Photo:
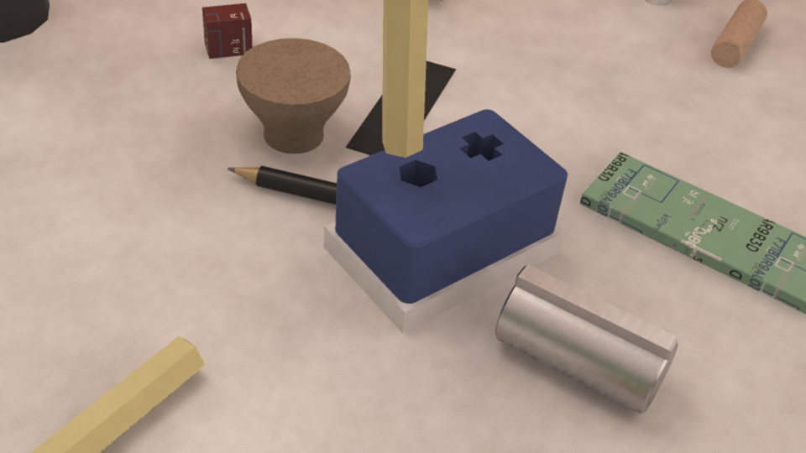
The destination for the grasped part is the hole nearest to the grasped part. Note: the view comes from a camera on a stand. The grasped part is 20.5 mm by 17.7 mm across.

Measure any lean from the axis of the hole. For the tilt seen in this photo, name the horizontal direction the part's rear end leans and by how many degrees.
Left, 3°
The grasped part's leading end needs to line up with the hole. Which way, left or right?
right
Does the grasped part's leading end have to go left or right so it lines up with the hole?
right
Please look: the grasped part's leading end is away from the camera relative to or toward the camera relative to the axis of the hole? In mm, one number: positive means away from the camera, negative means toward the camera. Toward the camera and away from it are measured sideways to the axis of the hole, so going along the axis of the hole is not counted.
-2
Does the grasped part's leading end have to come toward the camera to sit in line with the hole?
no
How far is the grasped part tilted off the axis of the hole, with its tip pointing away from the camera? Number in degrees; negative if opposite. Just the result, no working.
-4
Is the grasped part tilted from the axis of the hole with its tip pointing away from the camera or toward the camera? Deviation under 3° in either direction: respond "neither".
toward
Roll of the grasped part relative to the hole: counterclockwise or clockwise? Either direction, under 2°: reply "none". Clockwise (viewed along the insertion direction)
counterclockwise
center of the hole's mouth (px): (418, 173)
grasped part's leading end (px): (402, 147)
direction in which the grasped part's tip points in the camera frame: [-0.02, 0.77, 0.64]
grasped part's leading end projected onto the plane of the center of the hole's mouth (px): (399, 174)
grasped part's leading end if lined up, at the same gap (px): (421, 146)
